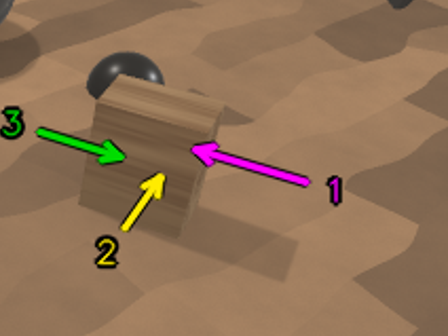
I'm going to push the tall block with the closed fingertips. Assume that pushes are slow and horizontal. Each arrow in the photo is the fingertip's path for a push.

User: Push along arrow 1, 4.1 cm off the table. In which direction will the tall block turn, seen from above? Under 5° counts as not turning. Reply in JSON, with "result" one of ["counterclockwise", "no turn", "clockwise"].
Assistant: {"result": "no turn"}
